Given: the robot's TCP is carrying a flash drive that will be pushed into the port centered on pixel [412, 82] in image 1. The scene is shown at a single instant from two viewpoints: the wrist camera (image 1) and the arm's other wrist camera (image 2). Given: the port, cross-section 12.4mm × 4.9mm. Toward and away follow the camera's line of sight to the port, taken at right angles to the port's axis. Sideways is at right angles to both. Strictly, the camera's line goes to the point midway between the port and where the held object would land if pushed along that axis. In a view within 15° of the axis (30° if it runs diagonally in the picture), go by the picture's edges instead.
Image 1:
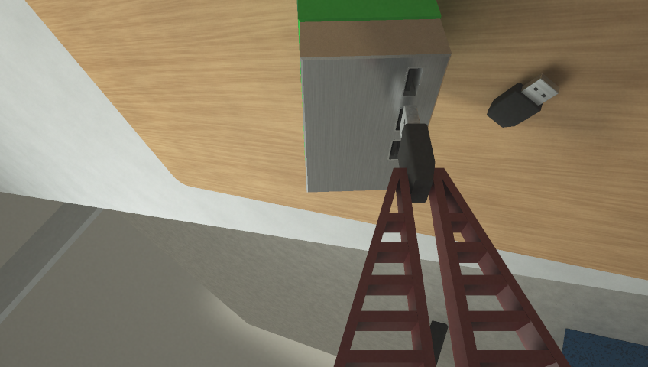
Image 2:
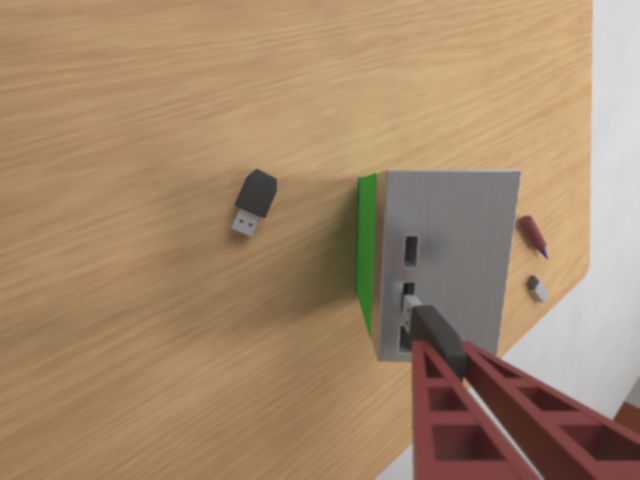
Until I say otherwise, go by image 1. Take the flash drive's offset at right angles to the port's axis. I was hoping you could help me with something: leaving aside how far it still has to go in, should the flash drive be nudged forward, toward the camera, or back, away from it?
forward
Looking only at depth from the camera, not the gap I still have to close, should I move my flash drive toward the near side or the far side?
Toward the near side.
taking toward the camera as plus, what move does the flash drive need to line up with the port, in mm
+14 mm
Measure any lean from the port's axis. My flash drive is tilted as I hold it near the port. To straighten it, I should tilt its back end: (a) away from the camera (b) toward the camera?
a
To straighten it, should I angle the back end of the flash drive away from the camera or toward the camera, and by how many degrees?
Away from the camera, 5 degrees
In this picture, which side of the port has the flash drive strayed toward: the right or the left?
It has strayed toward the left.
